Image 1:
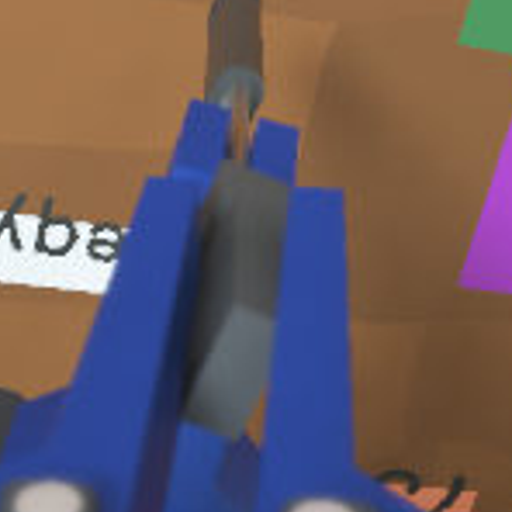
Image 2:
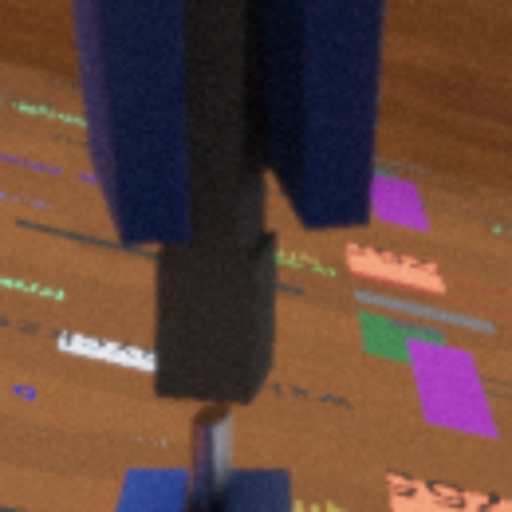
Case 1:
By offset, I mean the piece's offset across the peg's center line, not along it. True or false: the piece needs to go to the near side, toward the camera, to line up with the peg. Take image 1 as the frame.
False

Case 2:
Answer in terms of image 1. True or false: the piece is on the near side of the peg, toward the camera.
True

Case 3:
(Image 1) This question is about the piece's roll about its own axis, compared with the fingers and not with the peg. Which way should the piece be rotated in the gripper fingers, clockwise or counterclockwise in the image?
Counterclockwise

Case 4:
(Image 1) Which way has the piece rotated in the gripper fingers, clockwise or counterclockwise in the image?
Clockwise
